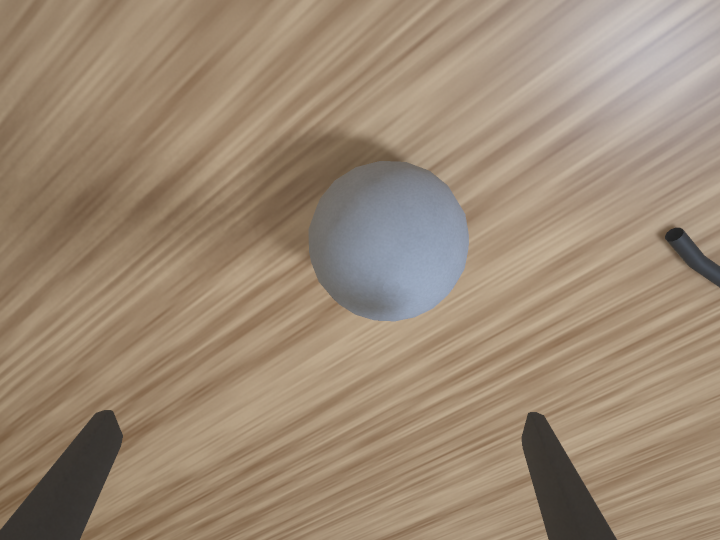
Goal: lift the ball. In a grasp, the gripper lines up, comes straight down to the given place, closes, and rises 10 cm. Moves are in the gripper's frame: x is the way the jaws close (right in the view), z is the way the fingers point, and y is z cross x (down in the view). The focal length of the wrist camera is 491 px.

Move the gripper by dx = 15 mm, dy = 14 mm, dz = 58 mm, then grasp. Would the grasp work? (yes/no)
no
